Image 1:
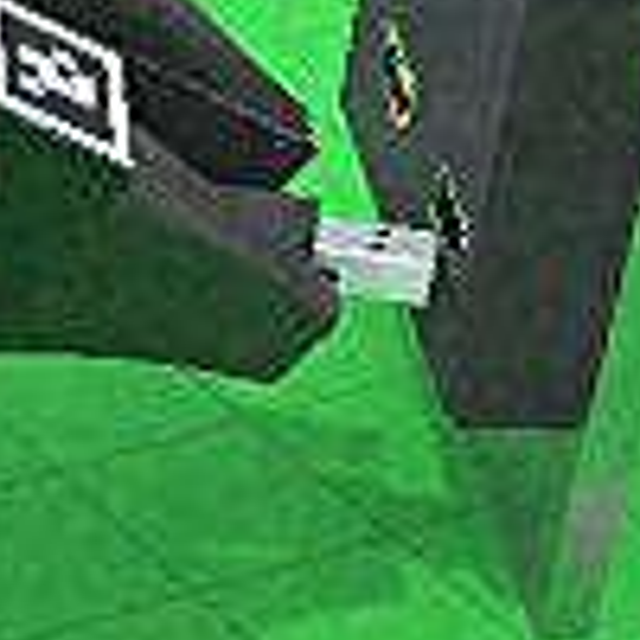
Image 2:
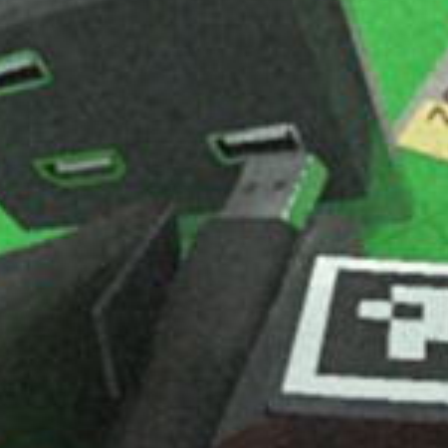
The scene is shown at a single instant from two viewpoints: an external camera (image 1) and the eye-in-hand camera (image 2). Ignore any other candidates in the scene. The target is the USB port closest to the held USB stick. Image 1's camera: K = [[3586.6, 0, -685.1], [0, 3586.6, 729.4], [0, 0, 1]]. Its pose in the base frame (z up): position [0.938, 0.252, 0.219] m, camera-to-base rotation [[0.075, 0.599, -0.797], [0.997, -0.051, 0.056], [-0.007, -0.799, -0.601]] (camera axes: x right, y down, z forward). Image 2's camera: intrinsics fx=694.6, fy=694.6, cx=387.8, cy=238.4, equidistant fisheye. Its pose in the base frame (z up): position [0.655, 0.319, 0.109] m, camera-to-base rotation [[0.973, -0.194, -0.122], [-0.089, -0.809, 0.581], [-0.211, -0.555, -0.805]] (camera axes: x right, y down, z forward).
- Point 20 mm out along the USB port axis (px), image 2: (230, 261)
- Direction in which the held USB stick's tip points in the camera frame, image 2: [0.29, -0.83, 0.48]

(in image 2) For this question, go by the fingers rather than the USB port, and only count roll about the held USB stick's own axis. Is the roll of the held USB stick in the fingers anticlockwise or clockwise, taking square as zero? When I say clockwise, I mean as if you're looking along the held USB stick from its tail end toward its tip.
Anticlockwise
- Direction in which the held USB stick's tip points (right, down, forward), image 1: [0.95, 0.18, -0.26]
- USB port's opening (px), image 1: (449, 220)

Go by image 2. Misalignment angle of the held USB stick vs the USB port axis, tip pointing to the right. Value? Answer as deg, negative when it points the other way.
+12
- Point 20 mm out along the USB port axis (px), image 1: (248, 214)
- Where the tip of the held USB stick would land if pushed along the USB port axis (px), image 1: (450, 269)
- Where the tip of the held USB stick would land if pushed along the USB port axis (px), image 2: (289, 156)

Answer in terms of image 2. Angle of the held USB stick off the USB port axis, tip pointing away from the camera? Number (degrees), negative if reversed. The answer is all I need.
-7

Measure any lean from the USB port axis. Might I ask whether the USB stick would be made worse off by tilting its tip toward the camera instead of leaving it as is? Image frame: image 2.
Yes
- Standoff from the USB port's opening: 1.6 mm

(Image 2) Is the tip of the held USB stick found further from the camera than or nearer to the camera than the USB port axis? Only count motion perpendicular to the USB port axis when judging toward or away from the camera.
Further

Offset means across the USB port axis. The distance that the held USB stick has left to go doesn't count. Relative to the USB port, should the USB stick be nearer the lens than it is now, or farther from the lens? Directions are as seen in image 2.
Nearer
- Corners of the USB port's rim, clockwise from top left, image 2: (212, 138), (290, 128), (300, 150), (224, 159)

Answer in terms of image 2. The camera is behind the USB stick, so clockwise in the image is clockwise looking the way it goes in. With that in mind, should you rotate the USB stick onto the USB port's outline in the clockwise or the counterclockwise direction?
Rotate it in the clockwise direction.
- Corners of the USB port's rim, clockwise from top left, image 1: (442, 171), (464, 229), (455, 271), (434, 211)
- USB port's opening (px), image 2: (256, 144)
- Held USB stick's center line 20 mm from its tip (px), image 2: (233, 282)
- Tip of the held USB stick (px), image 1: (433, 269)
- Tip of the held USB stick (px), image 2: (287, 164)

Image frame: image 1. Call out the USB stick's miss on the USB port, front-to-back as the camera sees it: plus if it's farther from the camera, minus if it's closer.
-1.9 mm

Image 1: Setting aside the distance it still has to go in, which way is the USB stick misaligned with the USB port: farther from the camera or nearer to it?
Nearer
